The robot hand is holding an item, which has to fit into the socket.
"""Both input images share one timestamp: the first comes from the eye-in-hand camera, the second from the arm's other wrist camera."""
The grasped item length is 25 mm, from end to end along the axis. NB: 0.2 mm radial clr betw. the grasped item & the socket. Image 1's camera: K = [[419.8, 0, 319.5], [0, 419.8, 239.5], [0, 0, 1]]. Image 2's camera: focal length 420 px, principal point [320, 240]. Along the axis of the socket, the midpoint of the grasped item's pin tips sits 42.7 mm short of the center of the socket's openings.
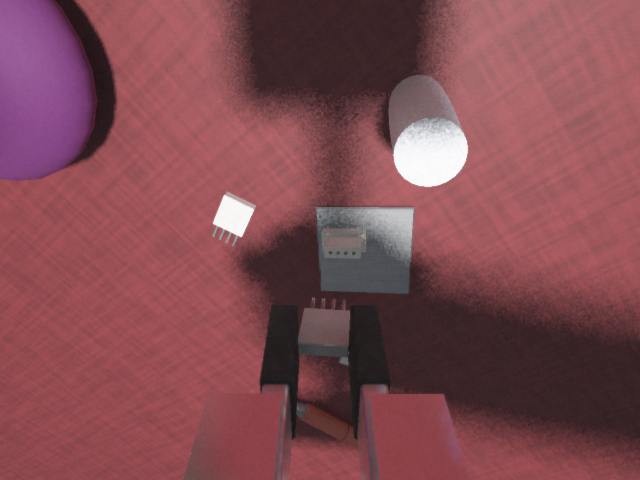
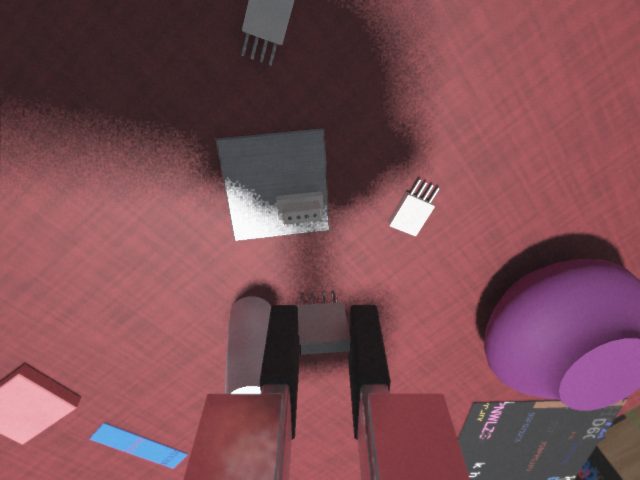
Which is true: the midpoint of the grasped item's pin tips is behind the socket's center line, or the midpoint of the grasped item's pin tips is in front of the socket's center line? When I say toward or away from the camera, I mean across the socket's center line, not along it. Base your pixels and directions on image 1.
In front

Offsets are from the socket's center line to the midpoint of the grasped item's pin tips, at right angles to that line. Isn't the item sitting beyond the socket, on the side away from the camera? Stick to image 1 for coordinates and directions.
No

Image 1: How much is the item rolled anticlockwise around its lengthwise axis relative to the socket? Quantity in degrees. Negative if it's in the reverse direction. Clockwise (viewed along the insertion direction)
-3

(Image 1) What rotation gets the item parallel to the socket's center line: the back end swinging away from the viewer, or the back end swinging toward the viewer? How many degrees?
4° away

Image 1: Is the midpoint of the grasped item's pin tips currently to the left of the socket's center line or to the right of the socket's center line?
Left

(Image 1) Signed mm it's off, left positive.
2 mm

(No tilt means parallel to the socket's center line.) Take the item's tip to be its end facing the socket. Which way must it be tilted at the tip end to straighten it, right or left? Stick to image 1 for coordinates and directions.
right
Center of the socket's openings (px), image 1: [342, 253]
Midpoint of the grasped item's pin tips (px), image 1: [328, 300]
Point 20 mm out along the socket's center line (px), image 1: [337, 280]
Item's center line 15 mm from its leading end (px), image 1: [325, 328]
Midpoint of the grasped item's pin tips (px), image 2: [317, 292]
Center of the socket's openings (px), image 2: [302, 217]
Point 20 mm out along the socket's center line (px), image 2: [307, 240]
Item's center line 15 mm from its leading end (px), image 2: [322, 323]
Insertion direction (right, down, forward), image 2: [-0.13, -0.49, 0.86]
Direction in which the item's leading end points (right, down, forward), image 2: [-0.09, -0.54, 0.84]
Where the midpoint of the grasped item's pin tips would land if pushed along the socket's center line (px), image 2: [305, 233]
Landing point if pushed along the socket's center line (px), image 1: [340, 237]
